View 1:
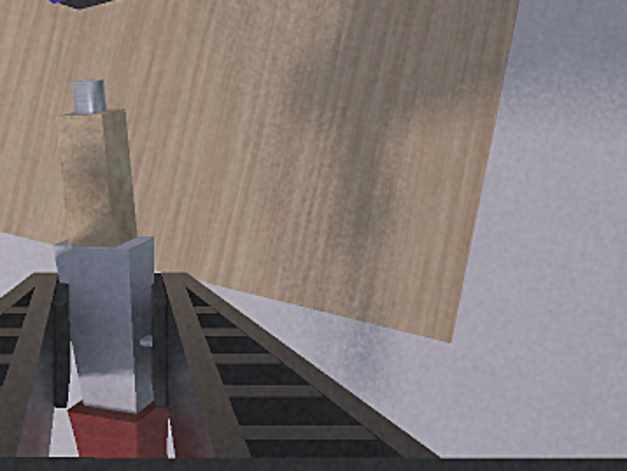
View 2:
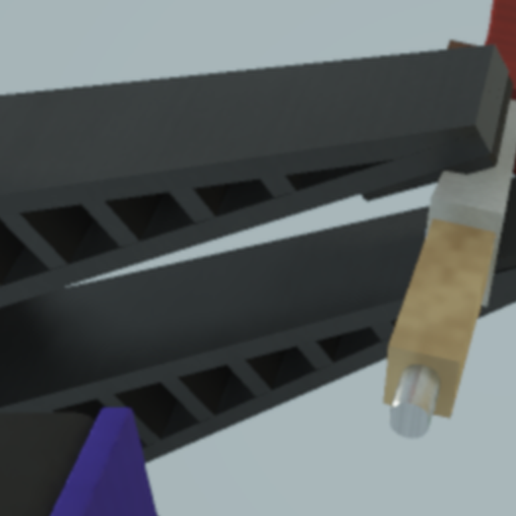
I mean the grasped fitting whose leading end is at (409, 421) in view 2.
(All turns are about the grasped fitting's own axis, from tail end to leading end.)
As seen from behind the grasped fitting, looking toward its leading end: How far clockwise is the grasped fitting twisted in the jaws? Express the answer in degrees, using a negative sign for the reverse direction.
-32
